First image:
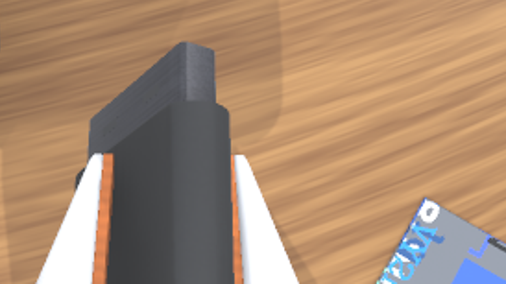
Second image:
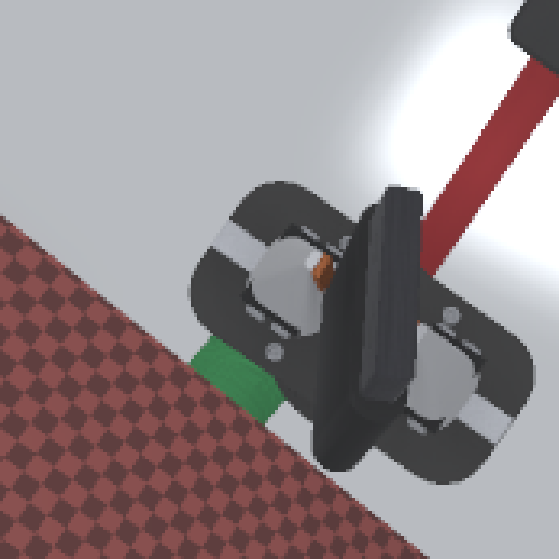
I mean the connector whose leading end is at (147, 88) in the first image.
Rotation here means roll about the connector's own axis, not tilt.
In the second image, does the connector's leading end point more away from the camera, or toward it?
toward
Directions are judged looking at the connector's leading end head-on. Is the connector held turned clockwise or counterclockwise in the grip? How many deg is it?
counterclockwise, 29°
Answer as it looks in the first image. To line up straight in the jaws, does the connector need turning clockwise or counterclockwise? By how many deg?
counterclockwise, 29°
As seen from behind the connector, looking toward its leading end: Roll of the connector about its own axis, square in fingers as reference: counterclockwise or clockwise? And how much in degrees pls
clockwise, 29°
